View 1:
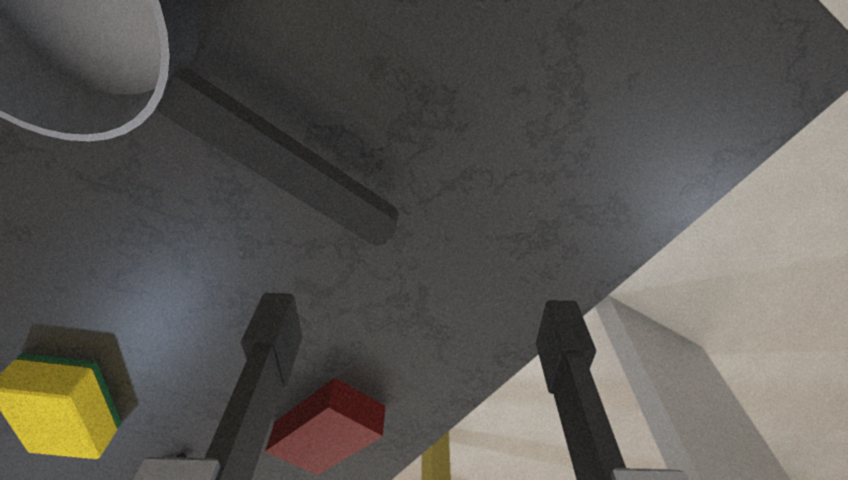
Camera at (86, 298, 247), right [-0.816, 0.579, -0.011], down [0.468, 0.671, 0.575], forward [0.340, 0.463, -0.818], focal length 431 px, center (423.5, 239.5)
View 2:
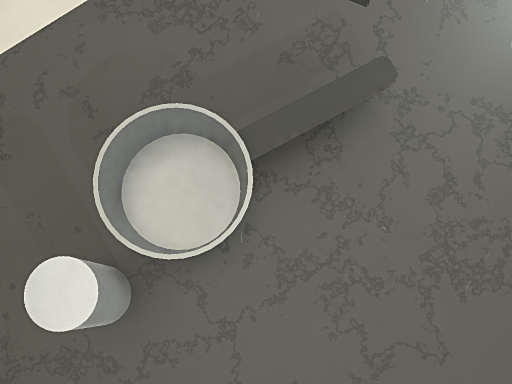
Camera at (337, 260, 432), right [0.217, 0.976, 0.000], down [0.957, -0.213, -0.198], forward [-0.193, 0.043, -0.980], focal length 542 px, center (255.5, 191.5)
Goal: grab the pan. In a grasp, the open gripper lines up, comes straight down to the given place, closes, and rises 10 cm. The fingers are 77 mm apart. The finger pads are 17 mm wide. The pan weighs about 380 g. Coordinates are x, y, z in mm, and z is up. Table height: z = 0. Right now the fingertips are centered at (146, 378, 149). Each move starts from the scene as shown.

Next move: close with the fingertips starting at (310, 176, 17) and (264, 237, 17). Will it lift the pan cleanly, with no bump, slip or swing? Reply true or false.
false

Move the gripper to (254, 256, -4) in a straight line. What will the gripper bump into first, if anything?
The pan

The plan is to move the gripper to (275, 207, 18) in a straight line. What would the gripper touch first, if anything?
The pan

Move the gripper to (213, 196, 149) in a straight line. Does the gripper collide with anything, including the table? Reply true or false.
false
